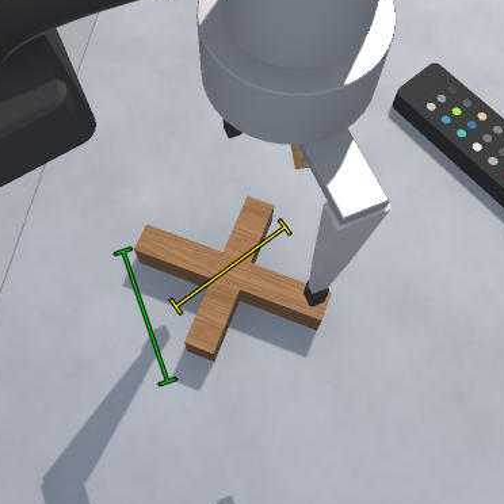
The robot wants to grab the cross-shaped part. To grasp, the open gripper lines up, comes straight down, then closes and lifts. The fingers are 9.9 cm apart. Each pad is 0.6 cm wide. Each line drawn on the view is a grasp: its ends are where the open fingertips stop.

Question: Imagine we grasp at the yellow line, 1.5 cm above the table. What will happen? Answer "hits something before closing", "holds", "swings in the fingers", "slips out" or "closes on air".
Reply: holds
